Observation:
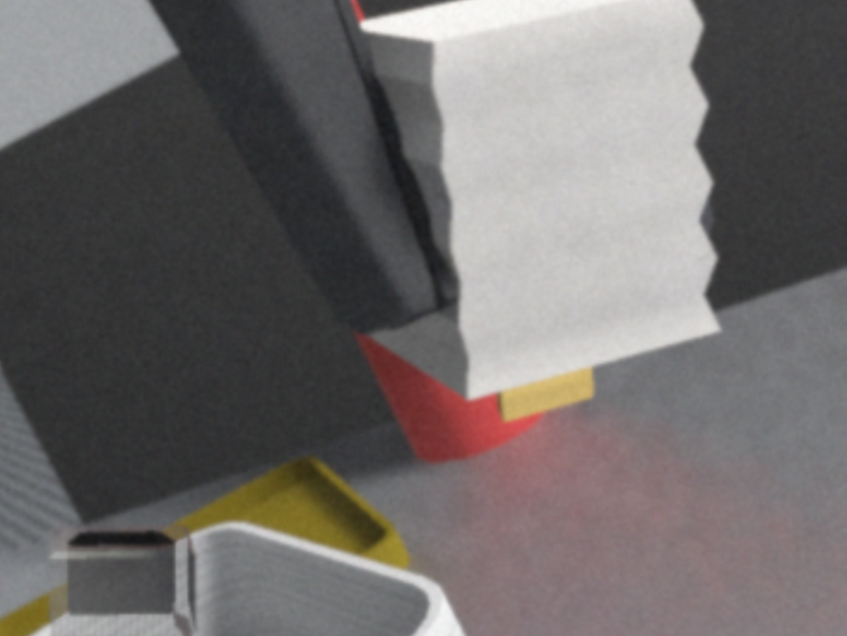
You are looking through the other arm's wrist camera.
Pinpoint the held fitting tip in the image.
(541, 404)

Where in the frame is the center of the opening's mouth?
(120, 538)

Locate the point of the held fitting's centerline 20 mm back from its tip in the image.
(516, 147)

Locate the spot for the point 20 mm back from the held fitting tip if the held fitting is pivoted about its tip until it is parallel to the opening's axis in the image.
(550, 139)

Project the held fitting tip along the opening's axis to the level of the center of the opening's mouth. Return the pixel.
(535, 563)

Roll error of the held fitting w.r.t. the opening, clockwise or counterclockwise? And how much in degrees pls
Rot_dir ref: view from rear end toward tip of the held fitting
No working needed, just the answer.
11.6° counterclockwise

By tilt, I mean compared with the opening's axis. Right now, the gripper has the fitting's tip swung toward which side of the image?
Right

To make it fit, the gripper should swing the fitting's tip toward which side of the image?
Left

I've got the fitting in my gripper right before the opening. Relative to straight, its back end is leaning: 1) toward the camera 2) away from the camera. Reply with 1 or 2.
1

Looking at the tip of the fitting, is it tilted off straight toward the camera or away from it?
Away
